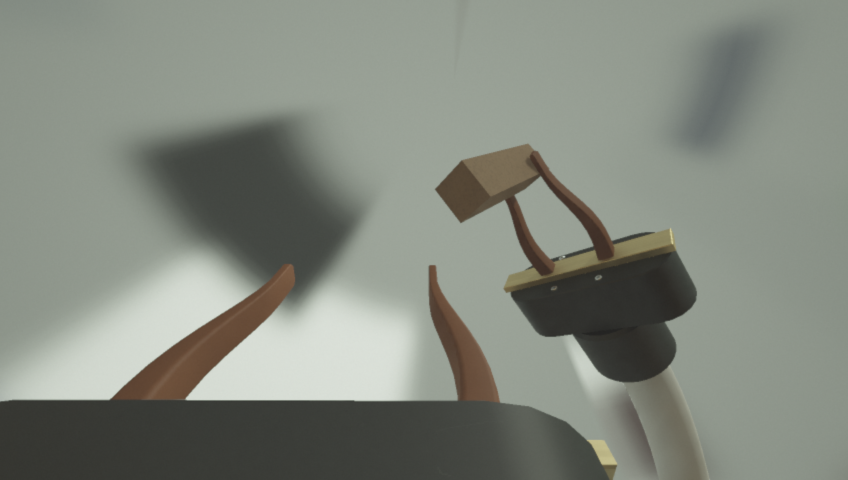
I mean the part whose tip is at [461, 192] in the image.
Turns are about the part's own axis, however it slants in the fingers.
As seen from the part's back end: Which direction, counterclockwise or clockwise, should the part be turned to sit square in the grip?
Counterclockwise
